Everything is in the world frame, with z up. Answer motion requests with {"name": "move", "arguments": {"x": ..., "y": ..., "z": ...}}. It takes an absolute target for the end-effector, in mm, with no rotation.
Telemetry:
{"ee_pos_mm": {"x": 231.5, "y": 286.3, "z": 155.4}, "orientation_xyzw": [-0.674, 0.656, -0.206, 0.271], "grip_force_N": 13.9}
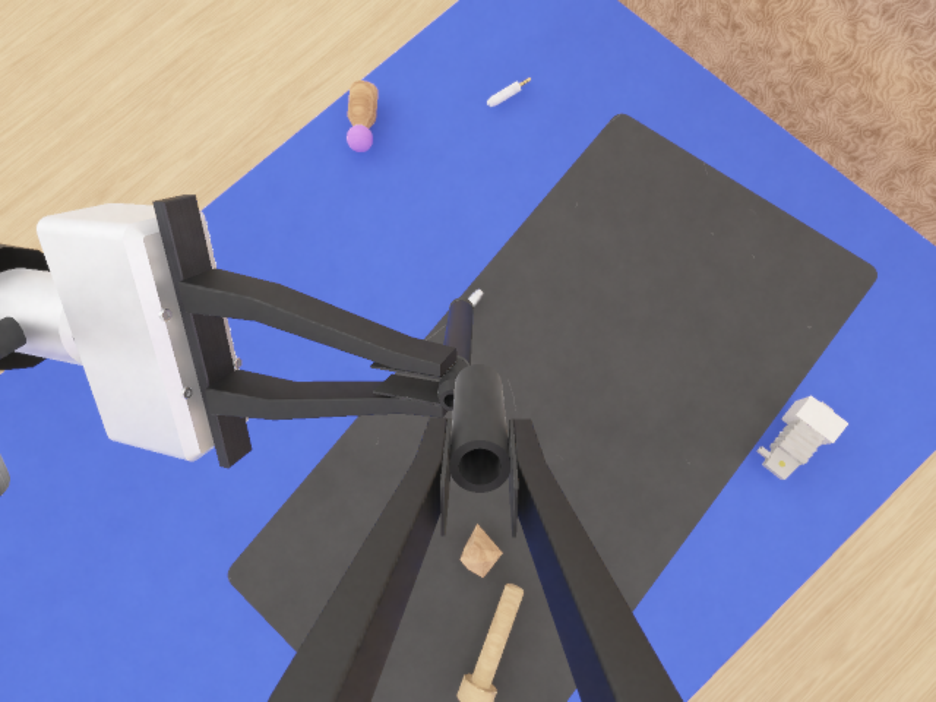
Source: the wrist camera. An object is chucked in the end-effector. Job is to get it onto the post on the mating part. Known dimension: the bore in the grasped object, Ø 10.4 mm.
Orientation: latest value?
[-0.674, 0.656, -0.206, 0.271]
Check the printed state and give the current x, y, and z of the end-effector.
{"x": 231.5, "y": 286.3, "z": 155.4}
